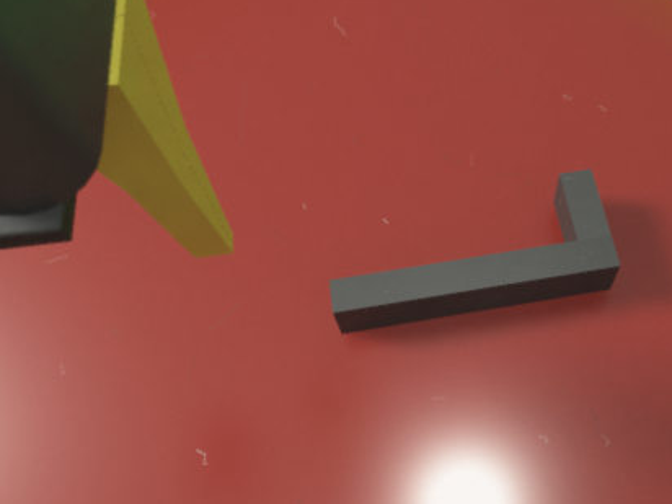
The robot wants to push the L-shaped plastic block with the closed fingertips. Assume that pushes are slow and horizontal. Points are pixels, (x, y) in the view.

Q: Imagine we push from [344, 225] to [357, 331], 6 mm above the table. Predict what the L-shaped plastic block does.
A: It slides, and turns counterclockwise by about 15° (seen from above).
